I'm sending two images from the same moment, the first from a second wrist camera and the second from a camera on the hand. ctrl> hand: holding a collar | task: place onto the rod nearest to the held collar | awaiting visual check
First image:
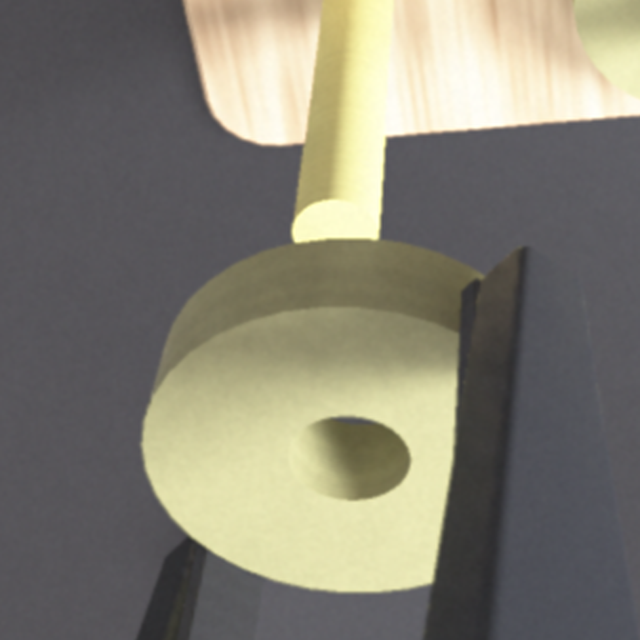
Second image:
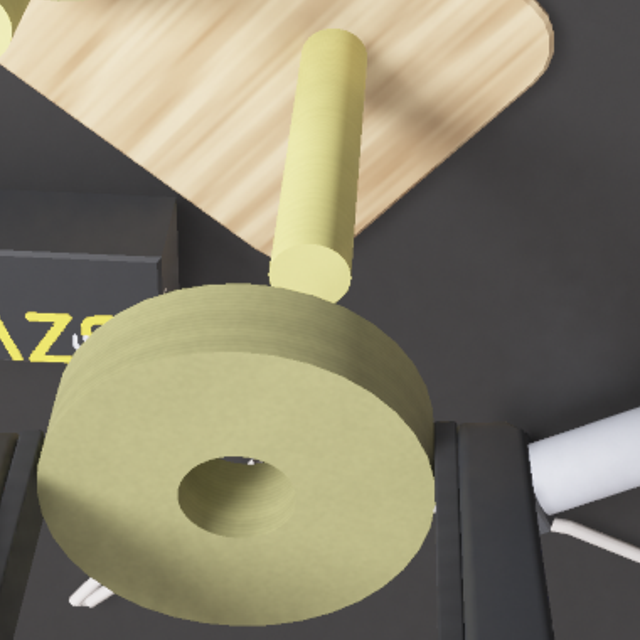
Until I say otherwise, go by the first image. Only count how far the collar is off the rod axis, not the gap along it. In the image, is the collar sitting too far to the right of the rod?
Yes
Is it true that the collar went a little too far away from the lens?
No
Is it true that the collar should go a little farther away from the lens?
Yes
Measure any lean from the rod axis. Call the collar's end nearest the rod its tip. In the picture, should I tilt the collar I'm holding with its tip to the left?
Yes
